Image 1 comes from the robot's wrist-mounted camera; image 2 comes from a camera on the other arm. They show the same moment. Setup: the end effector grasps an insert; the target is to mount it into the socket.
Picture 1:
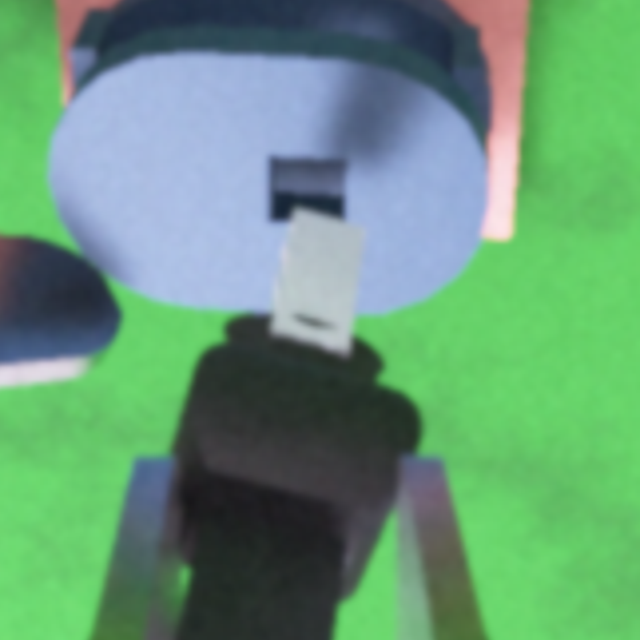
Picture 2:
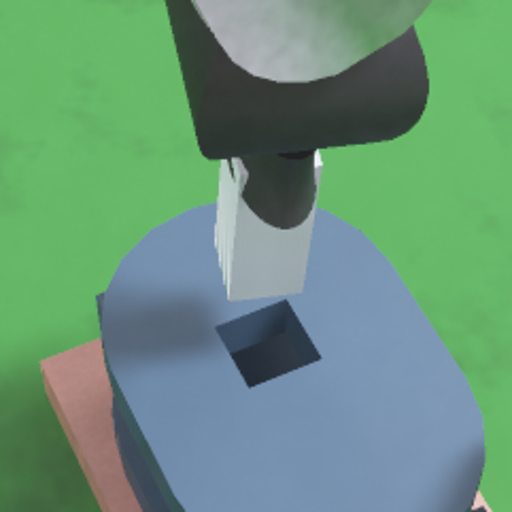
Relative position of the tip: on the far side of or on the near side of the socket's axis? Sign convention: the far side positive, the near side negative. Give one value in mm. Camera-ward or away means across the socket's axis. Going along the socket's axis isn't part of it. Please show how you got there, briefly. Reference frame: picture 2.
Picture 2: tip at (257, 269), socket at (268, 342)
Picture 1: tip at (321, 243), socket at (307, 191)
Let g be the gap along the axis, d the offset away from picture 2's camera, and s the offset to the right in picture 2
s ≈ -1.2 mm
In picture 2 it looks 7.6 mm out along the axis: 0.55 g + 0.83 d + 0.01 s = 7.6
In picture 1 it looks 2.5 mm across the axis (right is positive): 0.95 d - 0.31 s = 2.5
Solving: g = 10.5 mm, d = 2.2 mm
Answer: 2.2
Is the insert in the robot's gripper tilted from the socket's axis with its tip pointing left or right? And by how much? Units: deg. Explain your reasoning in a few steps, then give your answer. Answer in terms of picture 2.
Tip at (257, 269)
20 mm back along its center line: (273, 137)
If it were straight, that would be at (259, 139)
The difference has a component of 13.8 px right
At about 10.88 px/mm, that's 13.8 / 10.88 = 1.3 mm
Its rear end leans asin(1.3 / 20) = 4° that way, so its tip points left
Answer: Left, 4 deg
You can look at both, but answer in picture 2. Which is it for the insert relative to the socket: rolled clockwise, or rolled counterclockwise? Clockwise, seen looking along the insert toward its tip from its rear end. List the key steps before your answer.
Across its tip, its midline runs from (221, 273) to (294, 264)
Matched to the socket, that would run from (224, 280) to (291, 257)
So it's rolled about 15° clockwise
Answer: Clockwise
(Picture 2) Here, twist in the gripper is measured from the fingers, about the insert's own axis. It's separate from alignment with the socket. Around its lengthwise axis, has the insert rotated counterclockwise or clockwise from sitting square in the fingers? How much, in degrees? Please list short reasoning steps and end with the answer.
Across its tip, its midline runs from (221, 273) to (294, 264)
Square in the fingers, that would run from (224, 280) to (291, 257)
So it's rolled about 14° clockwise
Answer: Clockwise, 14 deg
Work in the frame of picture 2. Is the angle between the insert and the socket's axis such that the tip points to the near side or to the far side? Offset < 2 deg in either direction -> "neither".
neither
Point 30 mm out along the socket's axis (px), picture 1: (277, 356)
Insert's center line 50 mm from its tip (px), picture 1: (260, 600)
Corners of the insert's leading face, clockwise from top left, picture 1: (295, 206), (366, 226), (347, 280), (278, 261)
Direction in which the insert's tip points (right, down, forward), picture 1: [0.12, -0.68, 0.73]
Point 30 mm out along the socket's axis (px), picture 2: (271, 160)
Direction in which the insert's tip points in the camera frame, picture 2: [-0.03, 0.55, 0.83]
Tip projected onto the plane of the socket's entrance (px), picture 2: (257, 325)
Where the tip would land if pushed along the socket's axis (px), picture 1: (330, 191)
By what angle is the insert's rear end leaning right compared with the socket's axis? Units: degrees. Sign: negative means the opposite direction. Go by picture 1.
0
